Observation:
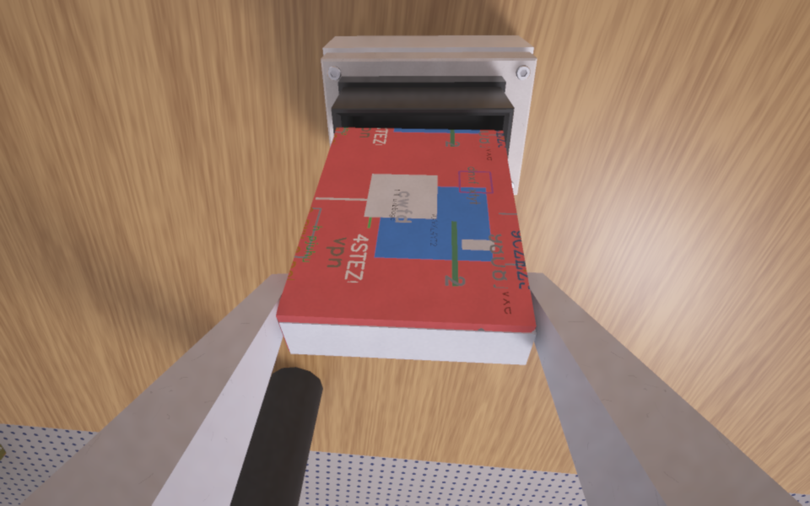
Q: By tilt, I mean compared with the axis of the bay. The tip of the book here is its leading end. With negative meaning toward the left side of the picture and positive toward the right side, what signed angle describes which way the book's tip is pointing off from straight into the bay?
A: +3°

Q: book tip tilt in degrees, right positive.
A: 3

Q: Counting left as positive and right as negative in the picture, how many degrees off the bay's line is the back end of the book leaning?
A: 3°

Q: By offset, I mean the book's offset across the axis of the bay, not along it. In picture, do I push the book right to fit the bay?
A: Yes

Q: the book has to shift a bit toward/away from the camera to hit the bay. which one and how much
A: away, 1.9 mm

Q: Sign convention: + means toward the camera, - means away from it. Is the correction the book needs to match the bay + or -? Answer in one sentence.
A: The correction is -.

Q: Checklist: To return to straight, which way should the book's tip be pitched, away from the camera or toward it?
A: The tip should be pitched 12° away from the camera.

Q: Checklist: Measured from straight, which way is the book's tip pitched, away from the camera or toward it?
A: The tip is pitched 12° toward the camera.

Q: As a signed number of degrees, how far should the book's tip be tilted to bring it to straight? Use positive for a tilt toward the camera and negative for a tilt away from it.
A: -12°
